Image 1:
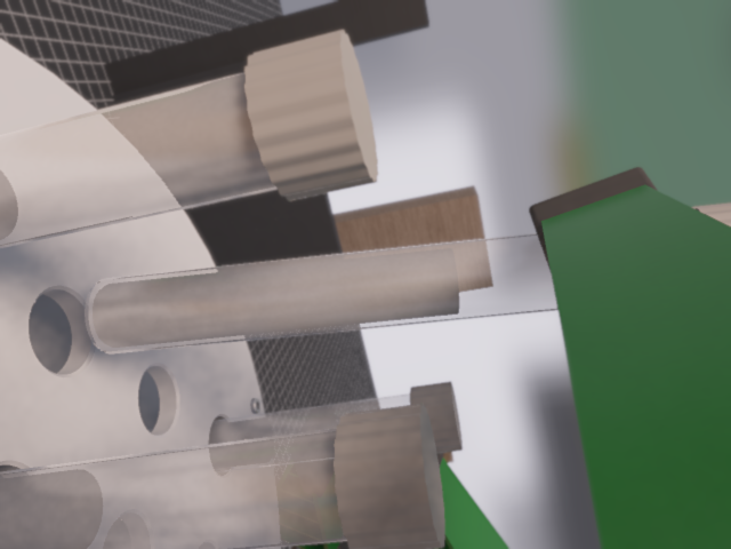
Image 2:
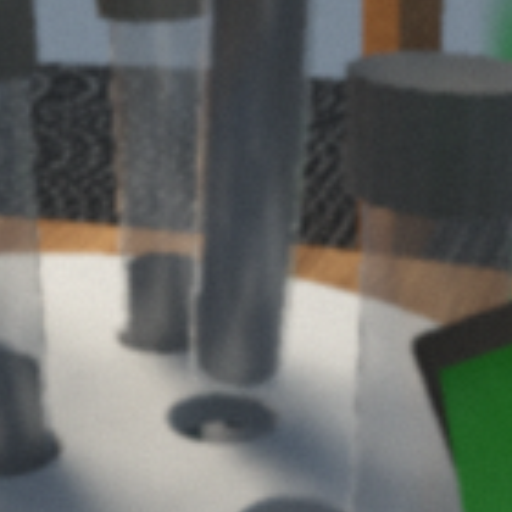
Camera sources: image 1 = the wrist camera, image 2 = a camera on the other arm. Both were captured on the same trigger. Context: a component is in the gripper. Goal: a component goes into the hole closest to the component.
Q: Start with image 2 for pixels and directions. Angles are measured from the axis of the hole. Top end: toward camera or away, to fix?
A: away
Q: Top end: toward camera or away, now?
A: toward
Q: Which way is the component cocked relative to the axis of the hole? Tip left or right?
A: Left
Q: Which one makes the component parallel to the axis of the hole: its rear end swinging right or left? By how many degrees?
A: 3° left
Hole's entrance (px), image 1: (65, 331)
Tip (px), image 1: (103, 316)
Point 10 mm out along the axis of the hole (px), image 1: (115, 322)
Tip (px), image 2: (237, 371)
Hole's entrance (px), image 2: (223, 416)
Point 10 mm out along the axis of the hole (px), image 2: (222, 352)
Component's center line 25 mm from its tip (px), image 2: (248, 209)
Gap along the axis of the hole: 7 mm
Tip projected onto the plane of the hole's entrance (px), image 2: (237, 416)
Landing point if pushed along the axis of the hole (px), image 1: (69, 322)
